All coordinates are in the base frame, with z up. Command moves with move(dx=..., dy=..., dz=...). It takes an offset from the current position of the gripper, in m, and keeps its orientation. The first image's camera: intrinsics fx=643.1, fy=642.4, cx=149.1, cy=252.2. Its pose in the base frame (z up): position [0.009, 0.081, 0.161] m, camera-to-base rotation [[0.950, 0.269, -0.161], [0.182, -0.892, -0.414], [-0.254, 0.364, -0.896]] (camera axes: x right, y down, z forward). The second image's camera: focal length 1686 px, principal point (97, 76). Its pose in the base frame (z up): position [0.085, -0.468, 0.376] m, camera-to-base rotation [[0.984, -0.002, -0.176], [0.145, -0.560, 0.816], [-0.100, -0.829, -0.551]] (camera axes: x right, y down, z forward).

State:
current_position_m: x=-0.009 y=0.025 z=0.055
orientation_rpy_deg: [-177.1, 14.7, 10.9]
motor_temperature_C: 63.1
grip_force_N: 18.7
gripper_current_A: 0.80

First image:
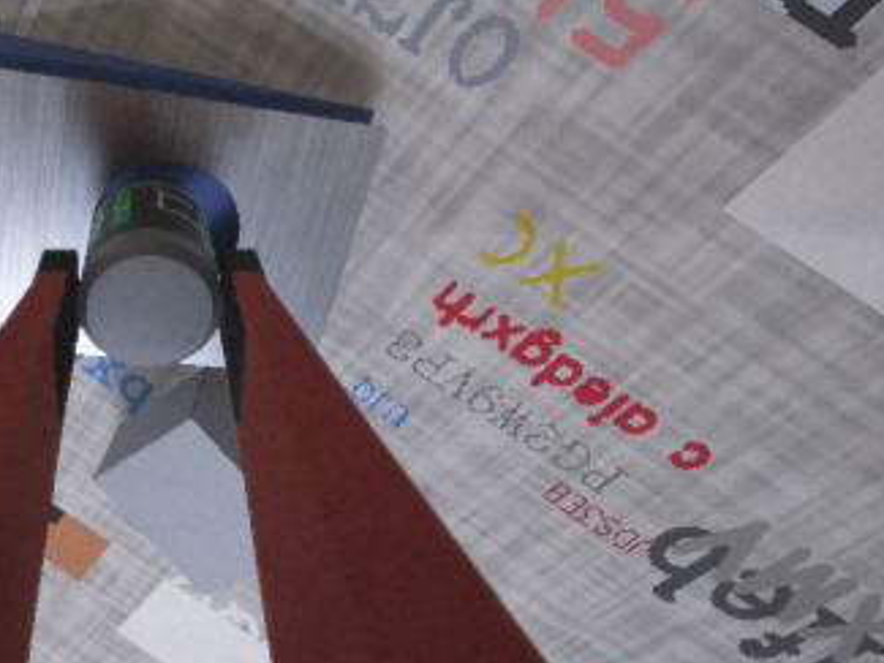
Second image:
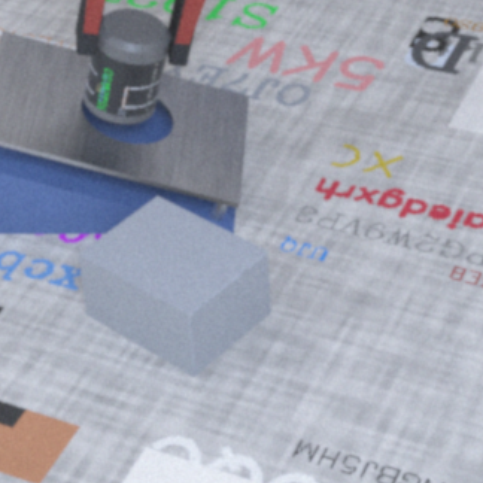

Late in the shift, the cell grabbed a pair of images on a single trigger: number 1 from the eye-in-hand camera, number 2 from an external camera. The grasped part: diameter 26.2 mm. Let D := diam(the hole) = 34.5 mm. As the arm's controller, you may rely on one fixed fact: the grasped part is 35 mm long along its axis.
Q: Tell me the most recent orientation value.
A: [-177.1, 14.7, 10.9]
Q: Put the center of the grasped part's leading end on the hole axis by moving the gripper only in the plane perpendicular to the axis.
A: move(dx=0.004, dy=0.000, dz=-0.001)
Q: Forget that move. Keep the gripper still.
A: move(dx=0.000, dy=0.000, dz=0.000)
